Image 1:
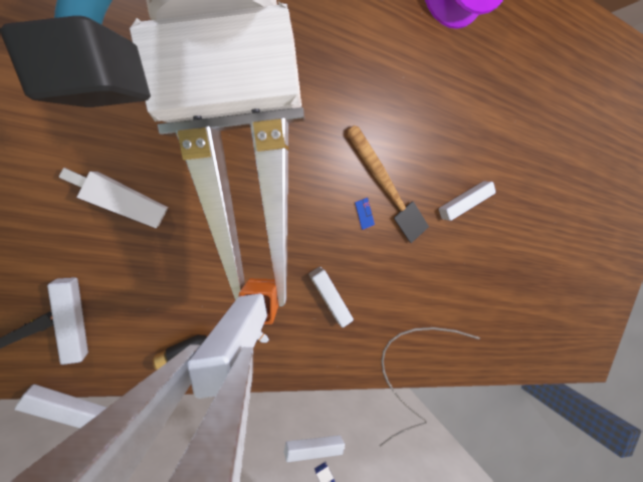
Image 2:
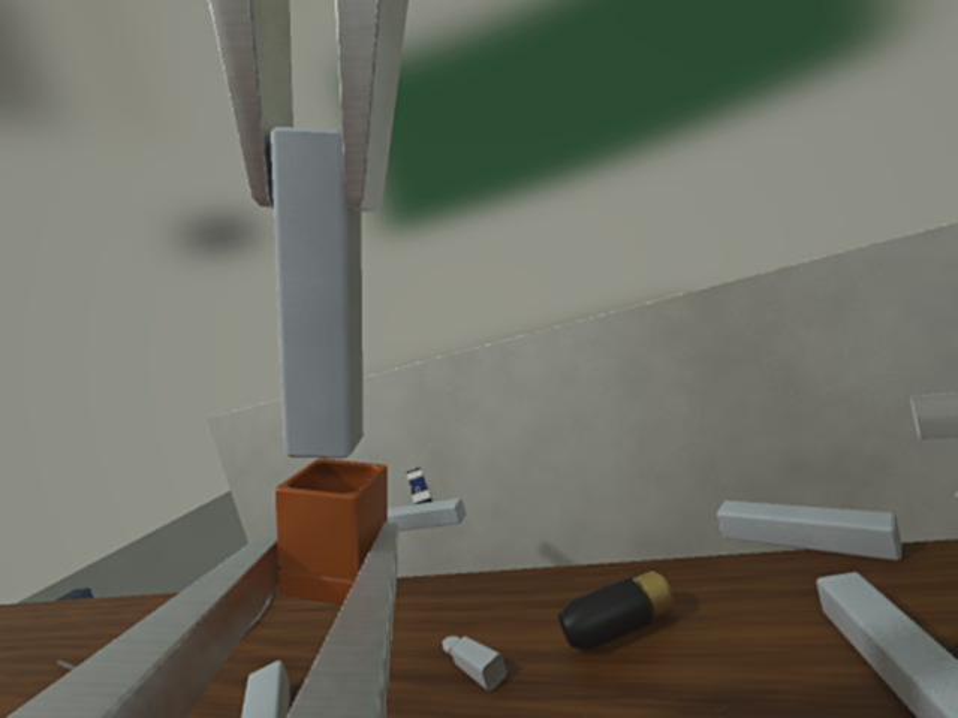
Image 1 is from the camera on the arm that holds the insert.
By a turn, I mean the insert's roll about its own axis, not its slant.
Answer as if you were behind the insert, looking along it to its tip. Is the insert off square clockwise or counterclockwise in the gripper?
Counterclockwise
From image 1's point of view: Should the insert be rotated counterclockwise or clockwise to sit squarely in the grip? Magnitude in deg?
Clockwise, 11 degrees
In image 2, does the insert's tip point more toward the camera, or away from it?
Away
